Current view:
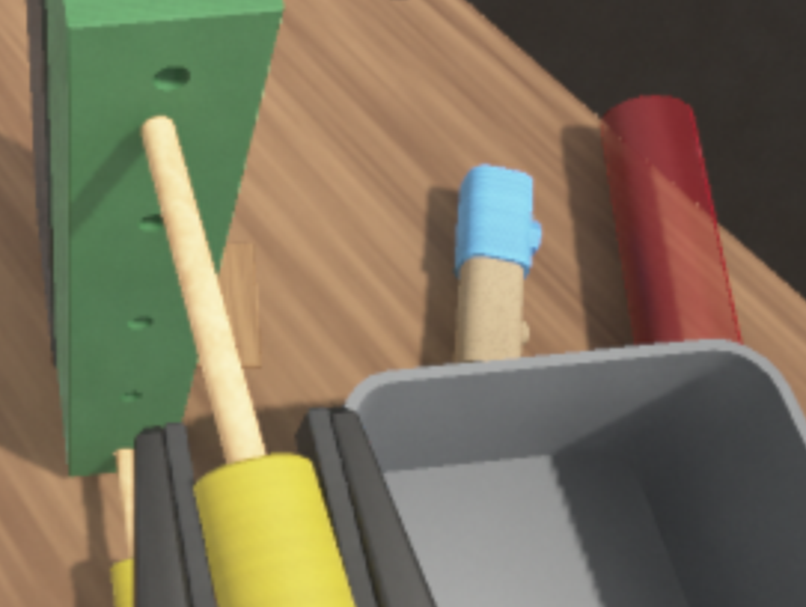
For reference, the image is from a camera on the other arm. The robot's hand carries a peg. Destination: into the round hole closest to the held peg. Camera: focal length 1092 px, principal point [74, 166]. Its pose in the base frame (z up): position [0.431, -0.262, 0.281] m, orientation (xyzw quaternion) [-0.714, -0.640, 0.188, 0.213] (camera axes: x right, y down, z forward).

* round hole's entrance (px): [171, 78]
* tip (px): [156, 124]
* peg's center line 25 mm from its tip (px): [199, 286]
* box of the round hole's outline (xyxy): [152, 66, 190, 90]
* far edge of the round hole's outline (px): [173, 89]
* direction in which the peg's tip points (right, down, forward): [-0.17, -0.82, 0.55]
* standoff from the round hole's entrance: 0.9 mm
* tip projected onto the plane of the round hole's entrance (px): [155, 119]
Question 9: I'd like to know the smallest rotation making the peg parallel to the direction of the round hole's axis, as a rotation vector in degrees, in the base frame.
[0, 1, -4]
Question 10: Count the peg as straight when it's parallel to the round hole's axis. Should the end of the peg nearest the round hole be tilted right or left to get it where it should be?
right
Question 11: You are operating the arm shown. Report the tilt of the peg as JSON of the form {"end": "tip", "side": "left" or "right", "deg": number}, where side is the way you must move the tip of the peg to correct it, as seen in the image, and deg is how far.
{"end": "tip", "side": "right", "deg": 3.7}
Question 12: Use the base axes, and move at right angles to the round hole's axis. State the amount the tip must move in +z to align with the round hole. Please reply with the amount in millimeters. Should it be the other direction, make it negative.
8.8
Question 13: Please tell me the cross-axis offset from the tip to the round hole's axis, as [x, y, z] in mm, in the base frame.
[0.0, 1.6, 8.8]
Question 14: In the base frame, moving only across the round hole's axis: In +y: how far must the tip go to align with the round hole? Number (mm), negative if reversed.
1.6
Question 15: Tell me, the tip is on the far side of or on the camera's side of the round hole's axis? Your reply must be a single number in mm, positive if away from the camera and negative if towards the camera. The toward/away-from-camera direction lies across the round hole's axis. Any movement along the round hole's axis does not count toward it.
8.4
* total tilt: 3.8 degrees
